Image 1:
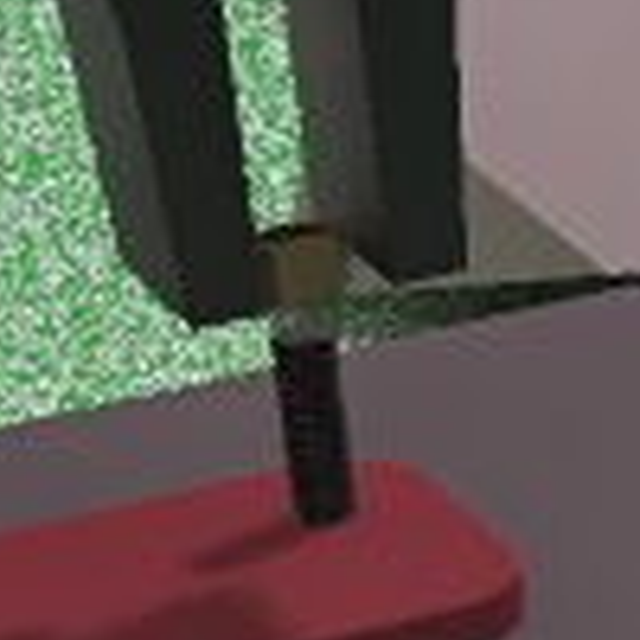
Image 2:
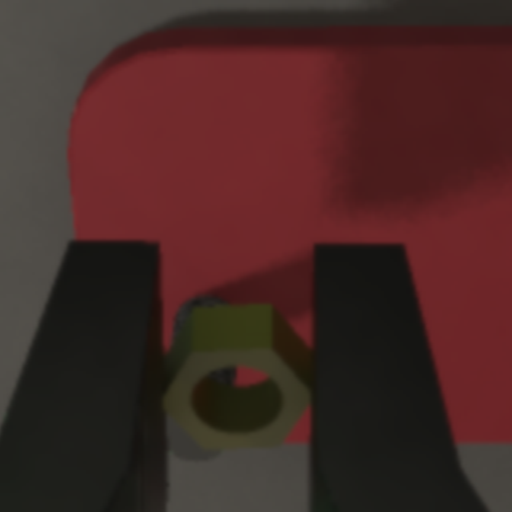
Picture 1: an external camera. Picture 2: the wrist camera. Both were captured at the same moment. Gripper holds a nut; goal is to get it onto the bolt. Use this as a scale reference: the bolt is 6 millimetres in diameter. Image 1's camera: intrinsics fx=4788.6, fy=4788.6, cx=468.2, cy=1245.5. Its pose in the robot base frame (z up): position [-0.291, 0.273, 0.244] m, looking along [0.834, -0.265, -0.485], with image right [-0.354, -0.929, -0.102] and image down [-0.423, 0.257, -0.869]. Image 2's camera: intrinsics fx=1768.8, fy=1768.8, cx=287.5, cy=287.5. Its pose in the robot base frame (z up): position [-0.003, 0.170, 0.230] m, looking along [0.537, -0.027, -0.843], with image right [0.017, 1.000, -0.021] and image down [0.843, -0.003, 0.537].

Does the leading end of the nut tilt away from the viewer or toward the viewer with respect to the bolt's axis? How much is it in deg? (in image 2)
Toward, 7°
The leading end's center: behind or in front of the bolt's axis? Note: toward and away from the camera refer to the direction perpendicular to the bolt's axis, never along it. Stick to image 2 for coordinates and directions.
In front
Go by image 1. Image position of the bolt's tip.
x=302, y=330
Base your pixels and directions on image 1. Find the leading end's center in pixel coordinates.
x=294, y=296
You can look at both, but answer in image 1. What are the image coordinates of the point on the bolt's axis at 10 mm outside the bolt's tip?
x=288, y=215
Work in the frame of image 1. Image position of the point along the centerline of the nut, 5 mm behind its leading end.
x=283, y=235
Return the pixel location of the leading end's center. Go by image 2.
x=238, y=352
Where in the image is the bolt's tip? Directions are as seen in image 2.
x=194, y=434
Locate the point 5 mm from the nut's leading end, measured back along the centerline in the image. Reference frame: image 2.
x=236, y=399
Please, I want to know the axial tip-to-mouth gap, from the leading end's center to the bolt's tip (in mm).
7 mm
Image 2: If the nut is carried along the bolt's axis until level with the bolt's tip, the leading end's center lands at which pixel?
x=242, y=297
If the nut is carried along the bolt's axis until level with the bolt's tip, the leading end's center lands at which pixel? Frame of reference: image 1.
x=305, y=383
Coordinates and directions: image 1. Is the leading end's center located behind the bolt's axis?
No
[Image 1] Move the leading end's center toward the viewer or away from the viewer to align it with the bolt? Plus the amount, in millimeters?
Away, 14 mm
